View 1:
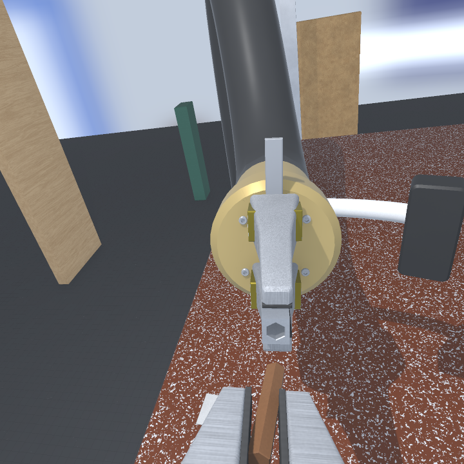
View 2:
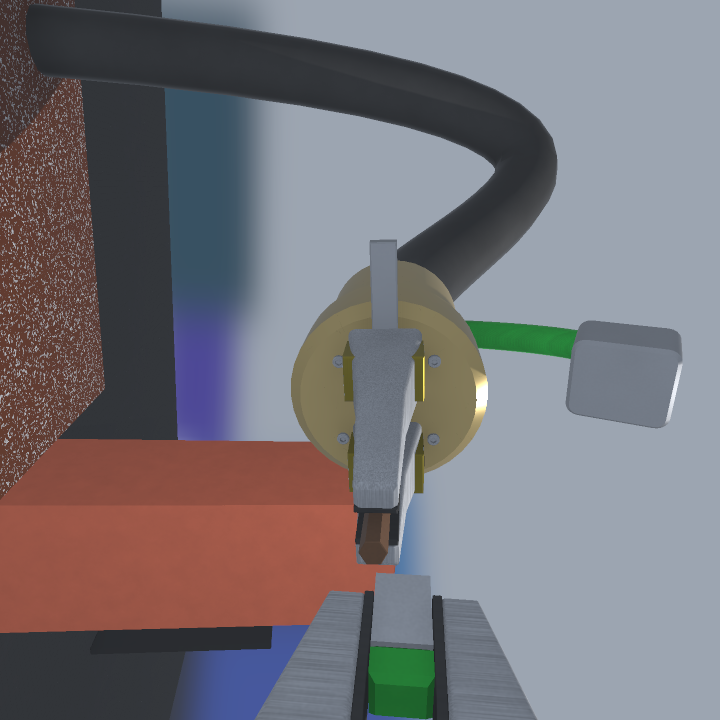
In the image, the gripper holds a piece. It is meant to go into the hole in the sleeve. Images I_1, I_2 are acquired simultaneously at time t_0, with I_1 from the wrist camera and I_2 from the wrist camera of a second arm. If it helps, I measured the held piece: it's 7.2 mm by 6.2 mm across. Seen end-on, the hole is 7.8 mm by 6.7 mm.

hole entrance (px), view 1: (275, 331)
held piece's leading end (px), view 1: (275, 369)
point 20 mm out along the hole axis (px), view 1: (276, 369)
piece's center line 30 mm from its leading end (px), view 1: (261, 444)
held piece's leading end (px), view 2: (373, 553)
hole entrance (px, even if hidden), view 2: (402, 593)
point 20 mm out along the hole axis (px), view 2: (403, 532)
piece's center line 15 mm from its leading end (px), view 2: (376, 521)
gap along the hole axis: 12.2 mm
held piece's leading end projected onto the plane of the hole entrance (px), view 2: (369, 591)
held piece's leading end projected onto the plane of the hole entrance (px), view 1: (275, 347)
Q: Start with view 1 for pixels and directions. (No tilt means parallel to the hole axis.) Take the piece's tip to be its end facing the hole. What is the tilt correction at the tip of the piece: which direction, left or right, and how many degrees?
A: Left, 8.5°
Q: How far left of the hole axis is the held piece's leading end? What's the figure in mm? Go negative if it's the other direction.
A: 0.3
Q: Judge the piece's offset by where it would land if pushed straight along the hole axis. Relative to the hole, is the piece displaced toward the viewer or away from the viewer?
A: Away from the viewer
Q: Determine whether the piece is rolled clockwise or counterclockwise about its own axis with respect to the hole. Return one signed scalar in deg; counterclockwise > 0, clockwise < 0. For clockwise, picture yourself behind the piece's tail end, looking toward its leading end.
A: -3.1
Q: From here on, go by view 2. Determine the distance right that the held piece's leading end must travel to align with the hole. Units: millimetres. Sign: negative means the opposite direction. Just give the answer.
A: 7.2
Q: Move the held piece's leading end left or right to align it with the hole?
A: right
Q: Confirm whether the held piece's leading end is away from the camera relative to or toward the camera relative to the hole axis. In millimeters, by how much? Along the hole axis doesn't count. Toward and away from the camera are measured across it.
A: away, 0.5 mm
